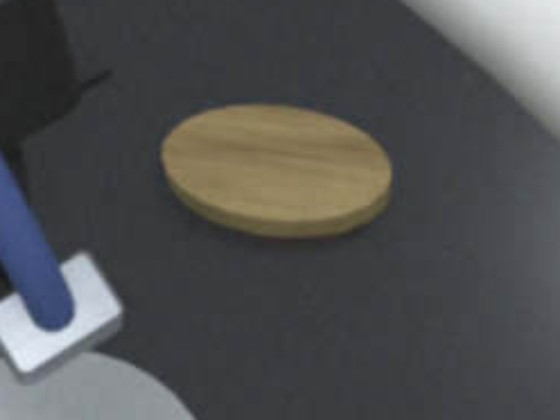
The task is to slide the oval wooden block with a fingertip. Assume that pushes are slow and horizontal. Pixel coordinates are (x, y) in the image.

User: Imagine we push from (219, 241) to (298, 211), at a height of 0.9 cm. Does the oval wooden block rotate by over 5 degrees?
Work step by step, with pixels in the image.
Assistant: In the image, it goes mostly right.
The center of mass is at (276, 169).
The push's line passes below the center of mass.
Pushing right, below the center of mass, turns it counterclockwise.
Answer: Yes
